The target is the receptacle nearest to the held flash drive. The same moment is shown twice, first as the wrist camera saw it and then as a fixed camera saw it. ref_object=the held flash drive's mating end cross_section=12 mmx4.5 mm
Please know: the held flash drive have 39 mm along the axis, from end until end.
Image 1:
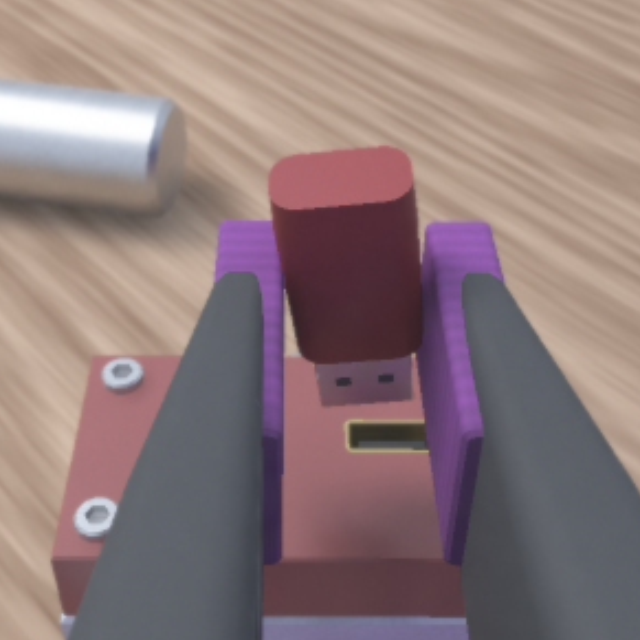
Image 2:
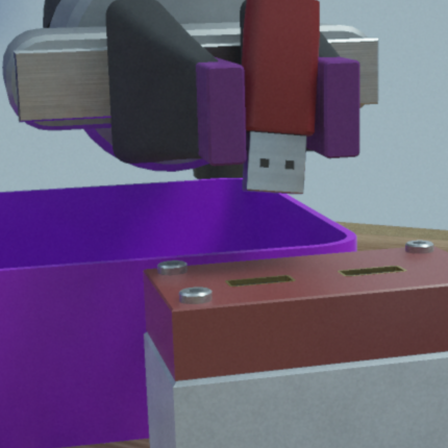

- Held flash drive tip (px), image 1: (366, 390)
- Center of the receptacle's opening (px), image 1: (391, 436)
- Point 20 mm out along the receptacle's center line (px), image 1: (402, 337)
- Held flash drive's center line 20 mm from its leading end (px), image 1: (354, 294)
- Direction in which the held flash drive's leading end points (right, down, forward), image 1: [0.12, 0.65, 0.75]
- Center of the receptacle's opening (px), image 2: (260, 281)
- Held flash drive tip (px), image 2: (272, 192)
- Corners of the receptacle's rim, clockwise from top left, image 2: (226, 281), (286, 275), (293, 280), (232, 286)
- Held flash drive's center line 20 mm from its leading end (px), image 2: (278, 94)
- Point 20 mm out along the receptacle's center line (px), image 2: (256, 181)
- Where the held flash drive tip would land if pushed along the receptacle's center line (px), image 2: (275, 272)
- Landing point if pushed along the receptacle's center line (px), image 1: (360, 471)
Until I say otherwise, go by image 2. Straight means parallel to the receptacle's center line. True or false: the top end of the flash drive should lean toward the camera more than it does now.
True
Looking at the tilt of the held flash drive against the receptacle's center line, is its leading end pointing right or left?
Left
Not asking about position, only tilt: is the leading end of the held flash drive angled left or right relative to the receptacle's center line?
Left
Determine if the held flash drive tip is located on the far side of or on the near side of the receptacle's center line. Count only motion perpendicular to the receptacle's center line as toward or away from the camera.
Far side
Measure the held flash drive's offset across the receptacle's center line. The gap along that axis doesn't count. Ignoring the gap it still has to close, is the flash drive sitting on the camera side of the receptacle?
No
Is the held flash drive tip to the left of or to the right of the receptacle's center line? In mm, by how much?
3.1 mm right
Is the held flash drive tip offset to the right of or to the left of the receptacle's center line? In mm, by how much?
3.1 mm right
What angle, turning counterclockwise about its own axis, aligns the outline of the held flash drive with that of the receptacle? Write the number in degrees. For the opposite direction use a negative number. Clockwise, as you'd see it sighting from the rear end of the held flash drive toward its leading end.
0
